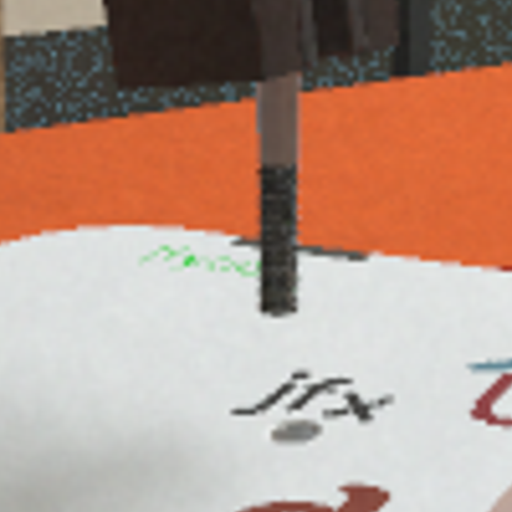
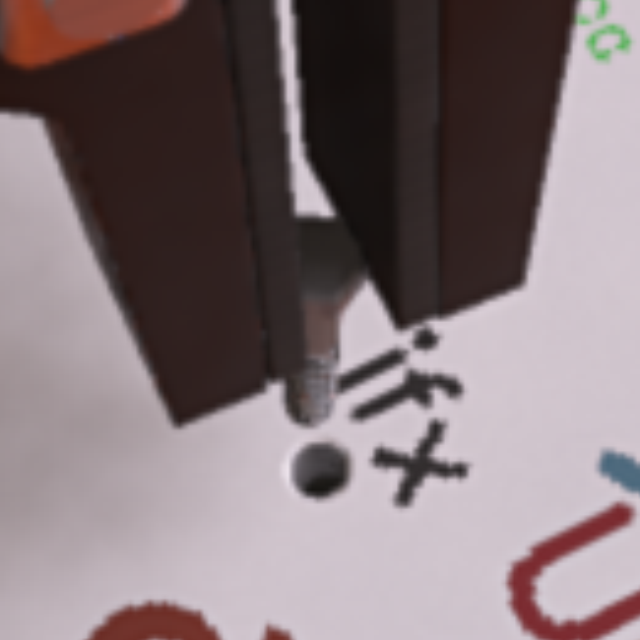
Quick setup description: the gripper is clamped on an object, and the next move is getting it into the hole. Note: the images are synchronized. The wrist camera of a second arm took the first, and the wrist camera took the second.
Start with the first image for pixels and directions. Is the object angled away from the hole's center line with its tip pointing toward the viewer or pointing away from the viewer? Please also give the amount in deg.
toward, 5°
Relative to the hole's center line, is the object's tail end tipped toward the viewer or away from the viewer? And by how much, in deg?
away, 5°
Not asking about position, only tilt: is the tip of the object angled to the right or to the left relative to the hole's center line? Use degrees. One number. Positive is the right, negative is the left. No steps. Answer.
-3
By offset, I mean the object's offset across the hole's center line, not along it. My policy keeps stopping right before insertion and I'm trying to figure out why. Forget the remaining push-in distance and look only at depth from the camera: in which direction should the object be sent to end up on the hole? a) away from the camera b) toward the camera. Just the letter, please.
b
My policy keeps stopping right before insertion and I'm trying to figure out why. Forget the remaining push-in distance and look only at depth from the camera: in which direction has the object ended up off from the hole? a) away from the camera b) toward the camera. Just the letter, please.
a
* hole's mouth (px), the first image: (292, 431)
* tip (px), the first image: (278, 311)
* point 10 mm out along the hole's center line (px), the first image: (286, 302)
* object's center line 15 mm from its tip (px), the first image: (277, 106)
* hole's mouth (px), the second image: (318, 468)
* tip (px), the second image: (309, 404)
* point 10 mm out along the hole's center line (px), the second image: (305, 419)
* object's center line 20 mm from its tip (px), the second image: (315, 262)
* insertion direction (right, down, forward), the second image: [0.03, 0.38, 0.92]
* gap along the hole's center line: 0.90 cm
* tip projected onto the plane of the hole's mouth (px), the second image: (320, 449)
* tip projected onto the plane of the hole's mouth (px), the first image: (284, 425)
